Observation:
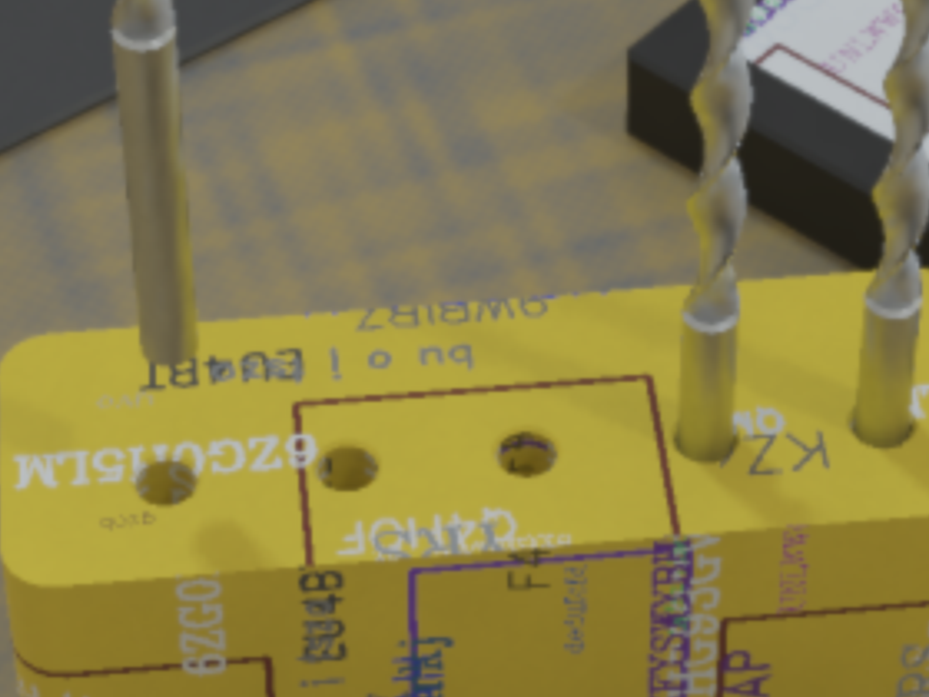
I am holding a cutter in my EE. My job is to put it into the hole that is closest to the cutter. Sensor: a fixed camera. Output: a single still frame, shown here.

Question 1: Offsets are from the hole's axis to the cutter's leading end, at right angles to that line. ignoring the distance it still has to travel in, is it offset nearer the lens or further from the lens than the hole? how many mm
nearer the lens, 1.3 mm

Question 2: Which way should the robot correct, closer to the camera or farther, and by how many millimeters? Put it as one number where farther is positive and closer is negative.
+1.3 mm

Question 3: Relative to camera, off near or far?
Near

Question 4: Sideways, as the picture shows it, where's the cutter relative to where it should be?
Too far right

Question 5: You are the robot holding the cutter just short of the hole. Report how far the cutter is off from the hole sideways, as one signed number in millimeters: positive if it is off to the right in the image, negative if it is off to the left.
+0.9 mm

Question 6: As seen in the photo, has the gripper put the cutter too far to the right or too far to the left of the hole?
It has put it too far to the right.
